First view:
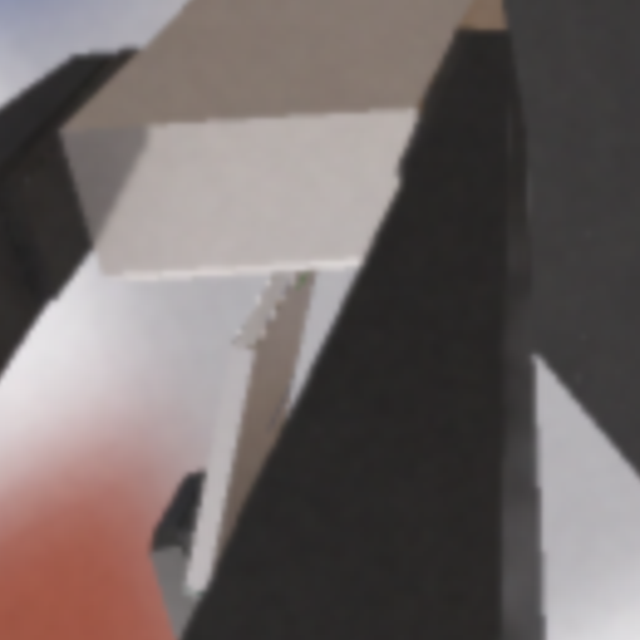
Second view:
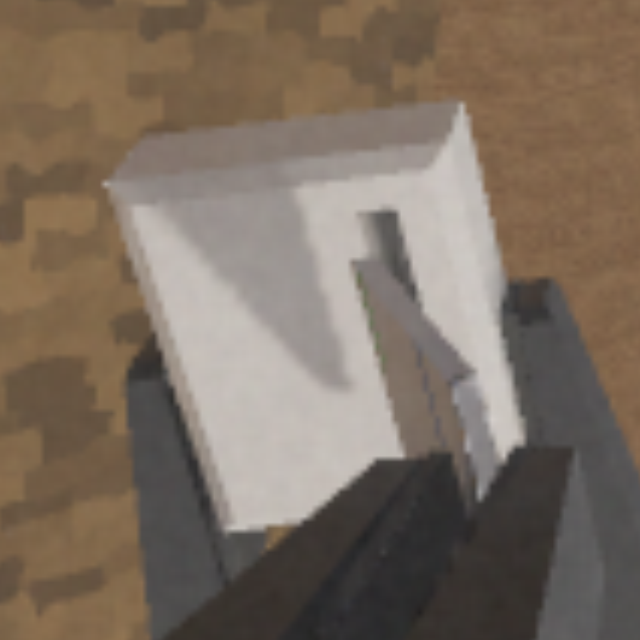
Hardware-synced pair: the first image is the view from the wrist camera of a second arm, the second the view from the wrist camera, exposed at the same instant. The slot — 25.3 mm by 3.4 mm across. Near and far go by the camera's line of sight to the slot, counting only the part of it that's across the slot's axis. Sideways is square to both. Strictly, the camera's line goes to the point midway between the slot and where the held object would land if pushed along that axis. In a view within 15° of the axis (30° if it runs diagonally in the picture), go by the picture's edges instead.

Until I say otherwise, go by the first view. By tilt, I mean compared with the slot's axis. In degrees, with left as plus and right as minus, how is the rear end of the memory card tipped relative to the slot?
+18°
